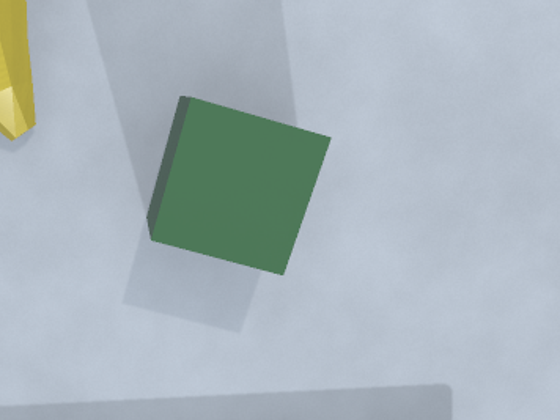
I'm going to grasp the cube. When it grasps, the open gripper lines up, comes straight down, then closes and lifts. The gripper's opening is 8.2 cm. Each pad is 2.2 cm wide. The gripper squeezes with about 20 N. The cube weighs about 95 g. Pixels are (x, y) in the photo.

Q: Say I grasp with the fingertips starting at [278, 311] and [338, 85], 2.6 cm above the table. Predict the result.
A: It's held firmly, and lifts cleanly.
